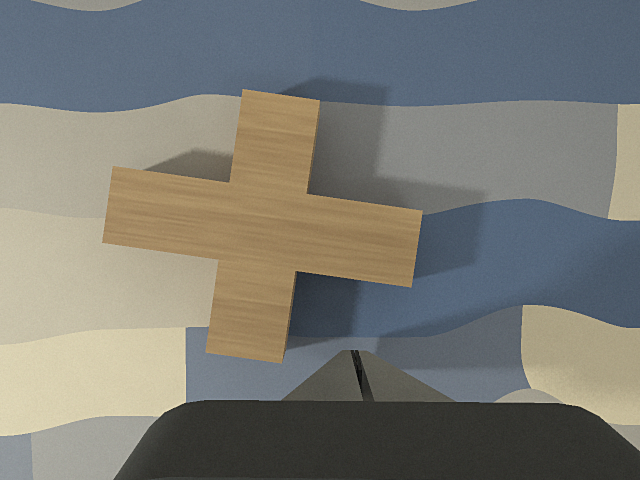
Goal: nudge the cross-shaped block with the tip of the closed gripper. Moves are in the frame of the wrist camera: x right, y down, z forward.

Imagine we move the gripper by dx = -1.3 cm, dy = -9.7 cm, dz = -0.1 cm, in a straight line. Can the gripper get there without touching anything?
No.

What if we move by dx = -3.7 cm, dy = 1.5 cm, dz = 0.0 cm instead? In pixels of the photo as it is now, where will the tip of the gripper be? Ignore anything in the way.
(263, 402)
